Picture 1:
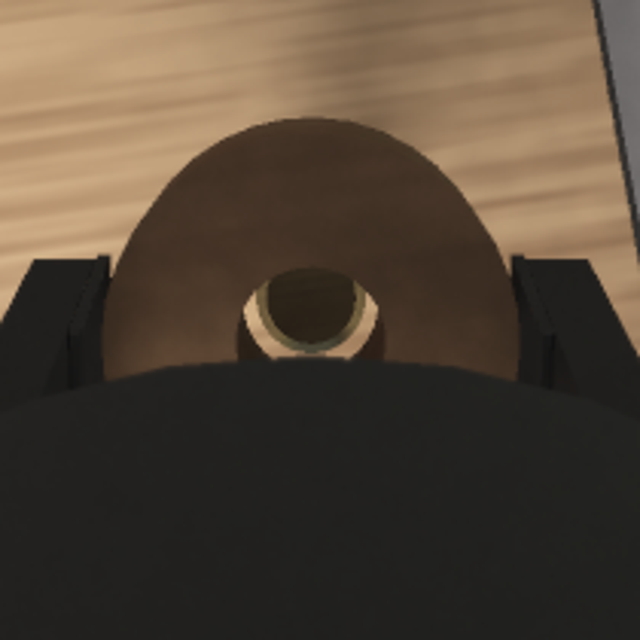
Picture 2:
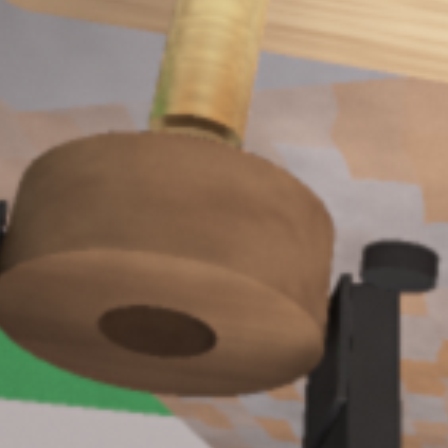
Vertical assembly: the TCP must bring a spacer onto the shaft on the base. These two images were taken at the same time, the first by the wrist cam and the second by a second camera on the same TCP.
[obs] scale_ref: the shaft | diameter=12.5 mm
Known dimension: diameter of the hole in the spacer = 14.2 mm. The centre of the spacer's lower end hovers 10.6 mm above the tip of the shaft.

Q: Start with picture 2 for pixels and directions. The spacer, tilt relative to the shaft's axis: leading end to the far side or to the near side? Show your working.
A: Leading end at [178, 221]
10 mm back along its center line: [165, 292]
If it were straight, that would be at [163, 297]
The difference has a component of 3.8 px to the near side
At about 2.37 px/mm, that's 3.8 / 2.37 = 1.6 mm
Its back end leans asin(1.6 / 10) = 9° that way, so its leading end points to the far side
Final answer: far side
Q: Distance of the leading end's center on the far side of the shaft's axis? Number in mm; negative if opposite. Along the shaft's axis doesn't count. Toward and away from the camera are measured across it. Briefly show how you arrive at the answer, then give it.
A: Leading end at [178, 221], shaft at [193, 144]
Gap along the axis ≈ 10.6 mm
Pushed straight on, it lands at [193, 144]
Its miss has a component of 0.3 px to the far side
Scale that way ≈ 3.16 px/mm
Offset = 0.3 / 3.16 = 0.1 mm
Final answer: 0.1
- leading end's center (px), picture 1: [310, 303]
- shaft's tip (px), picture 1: [311, 297]
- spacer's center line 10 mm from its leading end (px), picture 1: [310, 327]
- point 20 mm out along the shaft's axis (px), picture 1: [310, 311]
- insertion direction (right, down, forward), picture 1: [0.00, 0.14, 0.99]
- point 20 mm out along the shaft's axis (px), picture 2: [164, 291]
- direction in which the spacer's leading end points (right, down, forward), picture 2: [0.08, -0.84, 0.54]
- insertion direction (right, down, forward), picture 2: [0.12, -0.91, 0.40]
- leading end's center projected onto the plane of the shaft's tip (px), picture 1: [310, 296]
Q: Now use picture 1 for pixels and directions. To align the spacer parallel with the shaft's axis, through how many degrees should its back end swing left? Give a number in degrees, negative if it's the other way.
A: 0
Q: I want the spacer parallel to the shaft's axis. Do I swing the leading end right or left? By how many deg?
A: 0°
